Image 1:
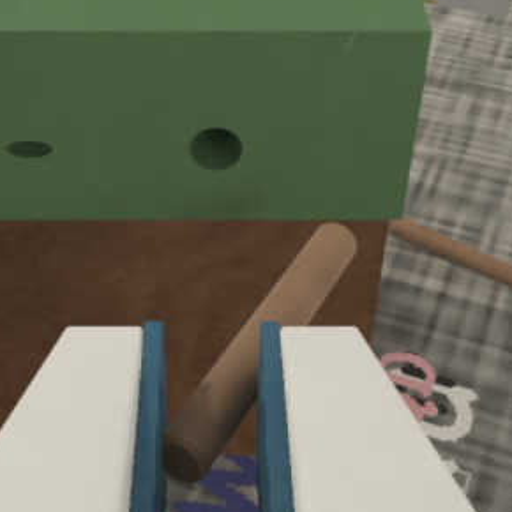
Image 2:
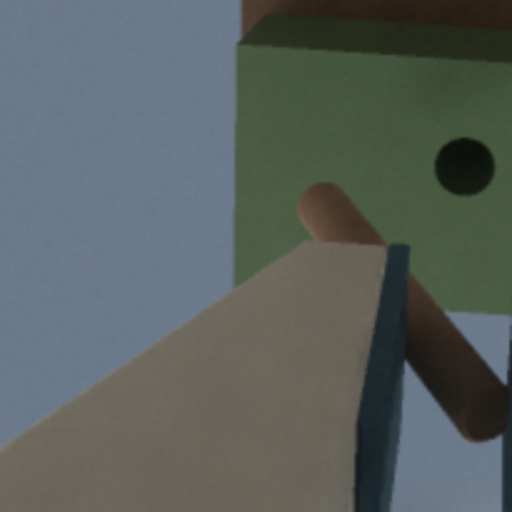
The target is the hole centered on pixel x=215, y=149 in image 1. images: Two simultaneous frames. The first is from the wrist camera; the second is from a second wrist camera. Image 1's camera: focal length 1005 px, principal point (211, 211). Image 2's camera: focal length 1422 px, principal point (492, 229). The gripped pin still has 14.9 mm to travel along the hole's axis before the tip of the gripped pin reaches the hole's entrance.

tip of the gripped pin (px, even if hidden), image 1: (337, 240)
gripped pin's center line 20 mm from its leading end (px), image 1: (254, 355)
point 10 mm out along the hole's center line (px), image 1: (216, 207)
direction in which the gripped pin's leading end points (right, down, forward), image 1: [0.44, -0.46, 0.77]
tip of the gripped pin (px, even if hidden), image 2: (320, 203)
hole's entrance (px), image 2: (464, 167)
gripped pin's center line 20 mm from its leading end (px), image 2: (410, 318)
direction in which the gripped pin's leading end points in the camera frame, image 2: [-0.43, -0.44, 0.79]
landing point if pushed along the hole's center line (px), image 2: (338, 157)
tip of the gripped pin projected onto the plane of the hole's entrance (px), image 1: (324, 150)
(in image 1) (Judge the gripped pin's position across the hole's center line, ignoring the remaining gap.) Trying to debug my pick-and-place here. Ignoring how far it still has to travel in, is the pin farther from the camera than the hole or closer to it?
Farther
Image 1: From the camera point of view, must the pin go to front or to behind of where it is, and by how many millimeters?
To front, 1.3 mm
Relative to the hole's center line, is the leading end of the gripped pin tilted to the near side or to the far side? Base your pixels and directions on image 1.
far side
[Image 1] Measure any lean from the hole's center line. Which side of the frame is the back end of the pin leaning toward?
Left
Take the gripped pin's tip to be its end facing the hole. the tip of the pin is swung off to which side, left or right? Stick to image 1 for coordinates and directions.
right
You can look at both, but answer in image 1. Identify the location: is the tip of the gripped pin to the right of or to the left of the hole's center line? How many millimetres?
11.9 mm right
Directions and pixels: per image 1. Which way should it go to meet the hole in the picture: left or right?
Left
